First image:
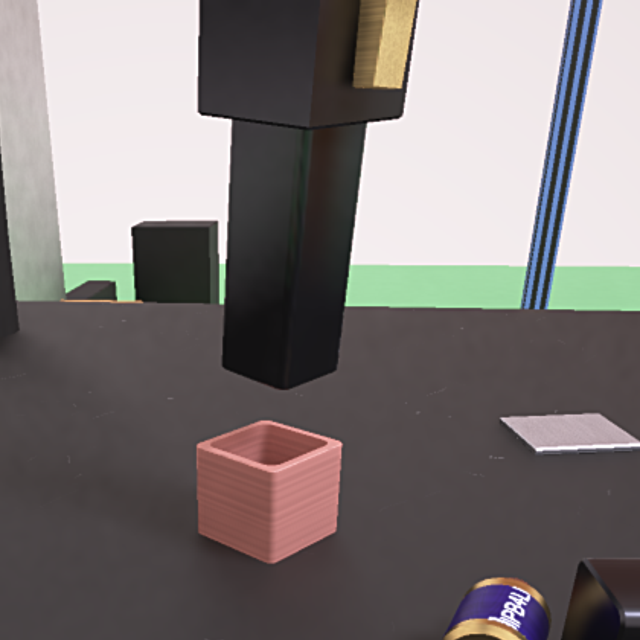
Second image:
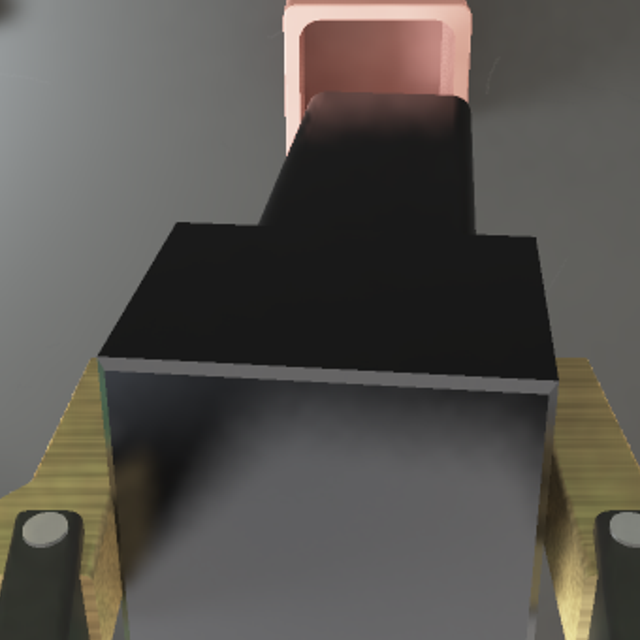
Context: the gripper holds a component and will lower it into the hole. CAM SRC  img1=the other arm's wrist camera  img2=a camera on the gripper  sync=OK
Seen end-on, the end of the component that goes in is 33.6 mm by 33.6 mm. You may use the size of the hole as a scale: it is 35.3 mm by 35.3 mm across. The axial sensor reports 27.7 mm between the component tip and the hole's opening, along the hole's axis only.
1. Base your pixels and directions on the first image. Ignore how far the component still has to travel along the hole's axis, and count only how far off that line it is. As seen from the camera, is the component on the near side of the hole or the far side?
far

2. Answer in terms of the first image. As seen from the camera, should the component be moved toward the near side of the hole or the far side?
near

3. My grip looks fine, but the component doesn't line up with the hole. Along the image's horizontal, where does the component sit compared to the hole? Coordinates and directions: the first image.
To the right of it.

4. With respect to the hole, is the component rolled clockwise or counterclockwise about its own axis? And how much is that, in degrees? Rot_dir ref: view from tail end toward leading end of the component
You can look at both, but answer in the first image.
0°

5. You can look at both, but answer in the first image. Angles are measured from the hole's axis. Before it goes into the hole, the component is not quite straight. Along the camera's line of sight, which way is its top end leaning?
Toward the camera

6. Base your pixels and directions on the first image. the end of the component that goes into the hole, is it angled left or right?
left

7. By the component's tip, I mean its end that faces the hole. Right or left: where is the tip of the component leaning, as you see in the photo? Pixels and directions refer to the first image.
left
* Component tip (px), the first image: [279, 369]
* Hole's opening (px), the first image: [268, 443]
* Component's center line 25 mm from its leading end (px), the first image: [284, 302]
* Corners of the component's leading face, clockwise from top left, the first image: [220, 367], [275, 348], [338, 370], [282, 391]
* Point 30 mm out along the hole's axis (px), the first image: [270, 367]
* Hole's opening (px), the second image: [376, 95]
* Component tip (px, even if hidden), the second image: [387, 169]
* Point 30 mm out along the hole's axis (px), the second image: [381, 142]
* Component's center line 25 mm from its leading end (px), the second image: [380, 215]
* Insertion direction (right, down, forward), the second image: [0.00, -0.43, 0.90]
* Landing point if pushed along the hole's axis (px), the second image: [383, 123]
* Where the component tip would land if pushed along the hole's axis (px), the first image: [277, 438]
